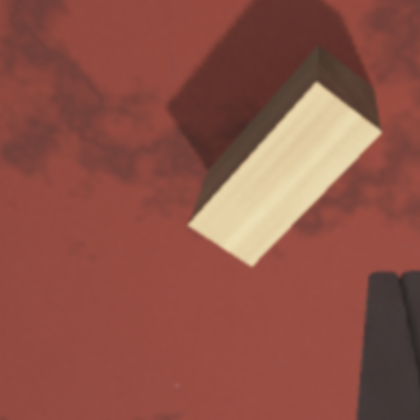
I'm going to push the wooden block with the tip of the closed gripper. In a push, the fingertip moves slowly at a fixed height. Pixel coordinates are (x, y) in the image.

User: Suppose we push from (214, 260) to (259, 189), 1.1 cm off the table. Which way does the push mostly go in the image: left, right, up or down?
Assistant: up

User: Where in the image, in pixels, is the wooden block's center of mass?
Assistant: (285, 153)

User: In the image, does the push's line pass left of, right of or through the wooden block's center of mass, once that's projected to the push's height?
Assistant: Through it

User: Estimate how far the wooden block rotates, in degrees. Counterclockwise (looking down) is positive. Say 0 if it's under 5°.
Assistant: 0
